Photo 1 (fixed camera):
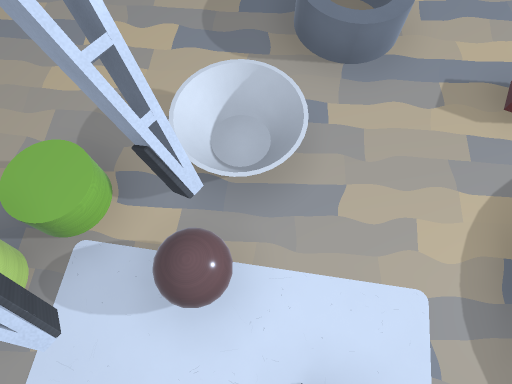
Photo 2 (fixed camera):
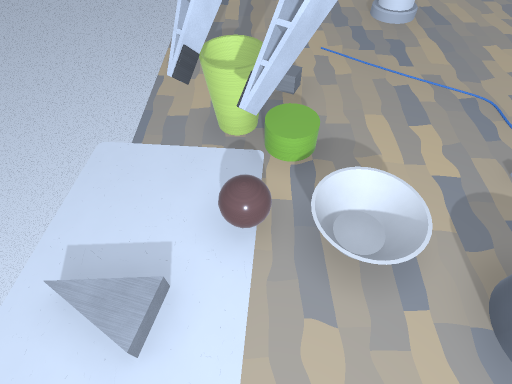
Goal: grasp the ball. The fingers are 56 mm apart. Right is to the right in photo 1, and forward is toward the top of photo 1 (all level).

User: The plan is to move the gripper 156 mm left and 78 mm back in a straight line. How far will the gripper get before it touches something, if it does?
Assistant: All the way
